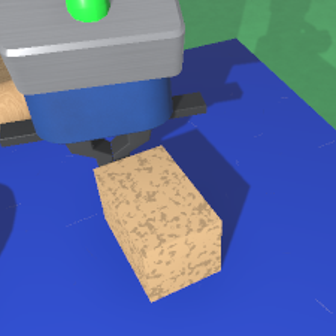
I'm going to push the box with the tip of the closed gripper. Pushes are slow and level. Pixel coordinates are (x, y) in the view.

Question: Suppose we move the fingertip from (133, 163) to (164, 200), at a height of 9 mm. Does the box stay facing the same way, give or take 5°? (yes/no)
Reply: no
